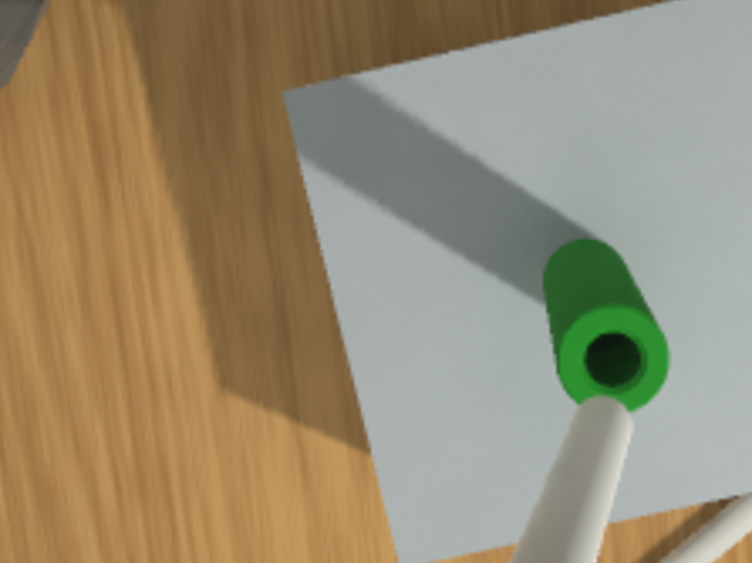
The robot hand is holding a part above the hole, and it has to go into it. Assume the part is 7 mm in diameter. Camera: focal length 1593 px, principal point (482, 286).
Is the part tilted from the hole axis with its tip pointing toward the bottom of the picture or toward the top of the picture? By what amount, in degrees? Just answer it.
1° up

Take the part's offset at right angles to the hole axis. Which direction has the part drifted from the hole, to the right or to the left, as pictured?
It has drifted to the left.

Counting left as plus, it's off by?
3 mm

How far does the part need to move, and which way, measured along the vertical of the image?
3 mm toward the top

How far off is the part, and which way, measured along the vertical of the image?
3 mm toward the bottom

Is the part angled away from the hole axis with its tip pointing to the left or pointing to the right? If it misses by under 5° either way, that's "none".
right

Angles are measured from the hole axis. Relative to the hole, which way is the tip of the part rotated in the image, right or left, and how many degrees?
Right, 9 degrees
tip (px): (601, 425)
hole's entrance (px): (612, 360)
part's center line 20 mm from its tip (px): (584, 475)
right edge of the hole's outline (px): (641, 360)
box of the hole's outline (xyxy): [584, 333, 641, 388]
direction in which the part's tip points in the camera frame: [0.16, -0.17, 0.97]
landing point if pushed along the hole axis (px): (592, 387)
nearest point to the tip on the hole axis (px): (624, 396)
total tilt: 9°
